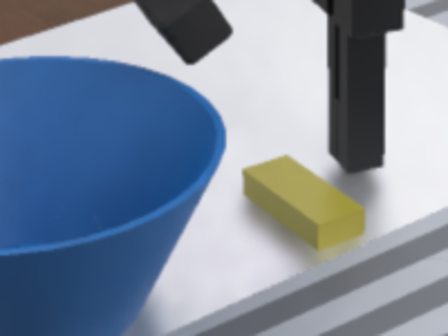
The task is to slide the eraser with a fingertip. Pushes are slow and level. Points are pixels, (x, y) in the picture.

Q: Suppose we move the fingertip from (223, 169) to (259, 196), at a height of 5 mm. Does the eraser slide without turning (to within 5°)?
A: No
